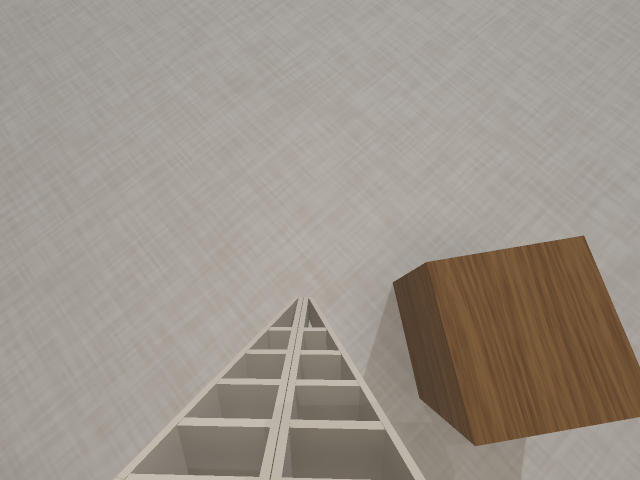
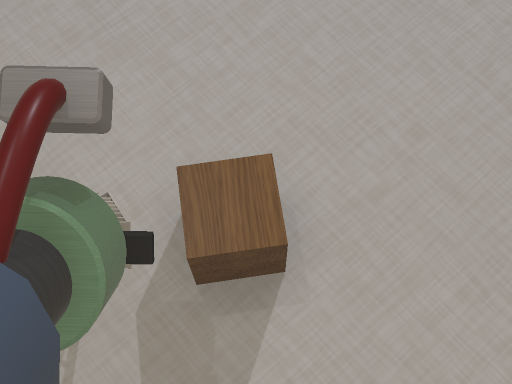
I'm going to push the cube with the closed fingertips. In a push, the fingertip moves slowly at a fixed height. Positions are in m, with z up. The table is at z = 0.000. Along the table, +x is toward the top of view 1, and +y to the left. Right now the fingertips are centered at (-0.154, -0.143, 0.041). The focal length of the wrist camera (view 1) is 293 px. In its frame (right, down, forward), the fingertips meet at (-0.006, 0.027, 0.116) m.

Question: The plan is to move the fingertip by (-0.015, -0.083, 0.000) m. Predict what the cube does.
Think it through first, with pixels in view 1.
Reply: The push goes from (304, 308) to (524, 349).
In view 1, it goes mostly right.
The center of mass is at (488, 329). Projected to the push's height, it's at (505, 330).
The push's line passes below the center of mass.
Pushing right, below the center of mass, turns it counterclockwise.
Answer: It slides, and turns counterclockwise by about 30° (seen from above).

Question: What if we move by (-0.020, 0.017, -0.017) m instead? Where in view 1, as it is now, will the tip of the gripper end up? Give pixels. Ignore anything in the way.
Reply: (268, 356)

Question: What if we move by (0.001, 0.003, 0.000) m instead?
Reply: (295, 304)

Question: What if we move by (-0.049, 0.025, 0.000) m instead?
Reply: (232, 449)
